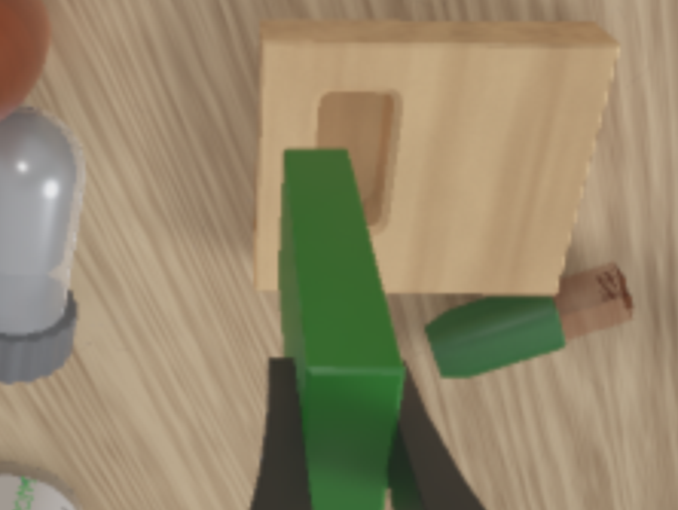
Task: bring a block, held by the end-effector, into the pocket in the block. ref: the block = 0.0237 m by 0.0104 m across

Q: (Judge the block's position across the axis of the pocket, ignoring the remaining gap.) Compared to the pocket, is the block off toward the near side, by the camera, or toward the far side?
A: Toward the near side, 3.7 mm.

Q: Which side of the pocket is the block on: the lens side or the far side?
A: the lens side

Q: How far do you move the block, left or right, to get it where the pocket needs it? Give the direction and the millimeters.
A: 8.6 mm right
